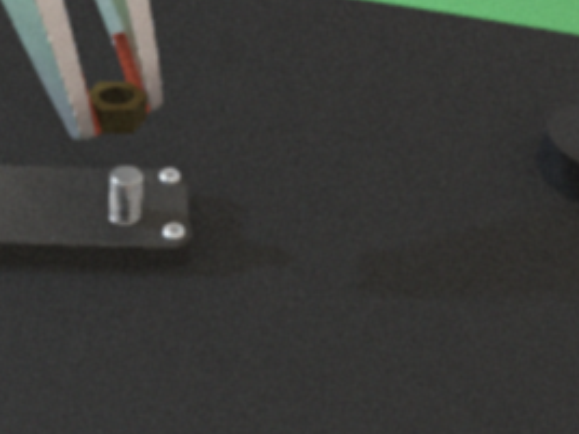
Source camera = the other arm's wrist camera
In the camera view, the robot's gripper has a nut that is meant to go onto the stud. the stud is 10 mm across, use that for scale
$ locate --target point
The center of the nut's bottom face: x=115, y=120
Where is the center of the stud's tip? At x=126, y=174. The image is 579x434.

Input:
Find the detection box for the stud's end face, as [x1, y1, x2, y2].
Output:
[111, 165, 142, 184]

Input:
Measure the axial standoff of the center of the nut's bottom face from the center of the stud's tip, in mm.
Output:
19.7 mm

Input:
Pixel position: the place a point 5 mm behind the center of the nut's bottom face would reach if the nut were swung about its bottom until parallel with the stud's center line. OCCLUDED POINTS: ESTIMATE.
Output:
x=116, y=106

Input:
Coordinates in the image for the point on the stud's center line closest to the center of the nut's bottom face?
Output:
x=129, y=121

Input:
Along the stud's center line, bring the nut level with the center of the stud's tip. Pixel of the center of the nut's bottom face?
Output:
x=113, y=173

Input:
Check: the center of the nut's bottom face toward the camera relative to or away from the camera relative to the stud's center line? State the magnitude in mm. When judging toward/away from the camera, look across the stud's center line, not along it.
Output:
away, 0.4 mm
